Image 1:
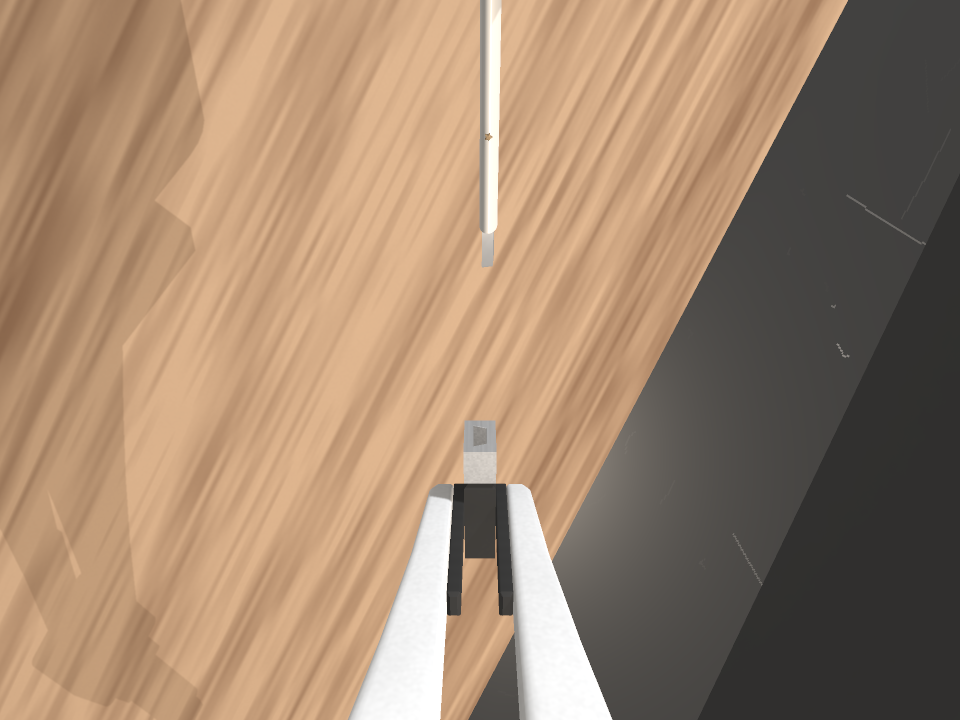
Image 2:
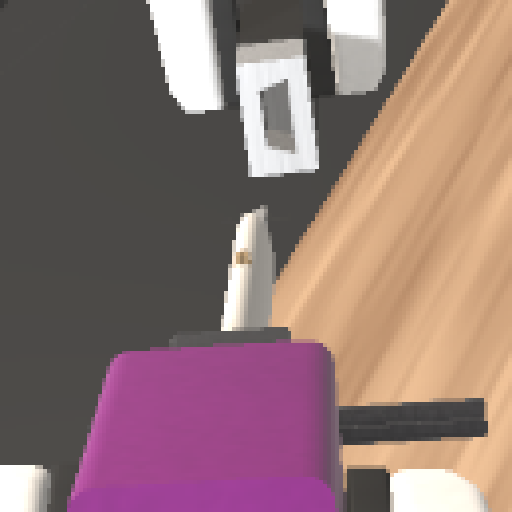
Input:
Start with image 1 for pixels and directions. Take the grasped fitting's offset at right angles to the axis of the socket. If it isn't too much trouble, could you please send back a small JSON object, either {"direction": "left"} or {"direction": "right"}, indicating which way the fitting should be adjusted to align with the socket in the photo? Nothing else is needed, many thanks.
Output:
{"direction": "left"}
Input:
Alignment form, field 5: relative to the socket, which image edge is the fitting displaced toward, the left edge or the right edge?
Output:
Right edge
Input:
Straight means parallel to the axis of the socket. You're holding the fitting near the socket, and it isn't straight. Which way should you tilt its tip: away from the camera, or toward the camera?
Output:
toward
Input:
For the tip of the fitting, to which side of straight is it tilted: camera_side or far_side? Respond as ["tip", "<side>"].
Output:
["tip", "far_side"]
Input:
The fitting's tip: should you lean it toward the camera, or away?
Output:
toward
